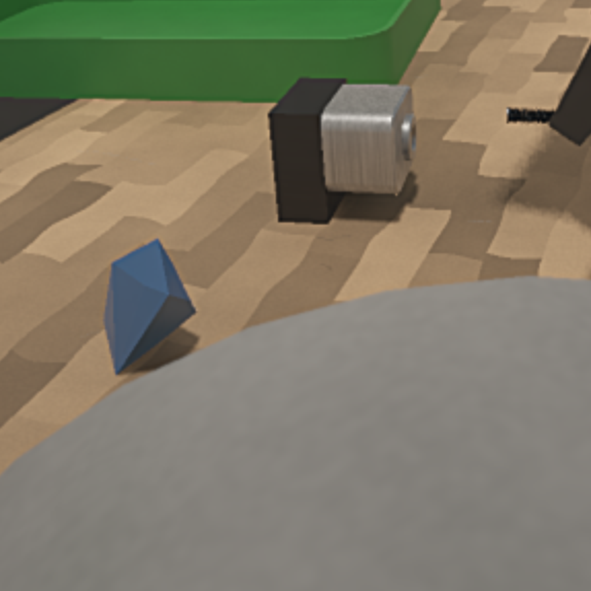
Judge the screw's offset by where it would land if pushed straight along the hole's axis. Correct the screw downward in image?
Yes
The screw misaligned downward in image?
No
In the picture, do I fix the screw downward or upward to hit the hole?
Fix it downward in the picture.
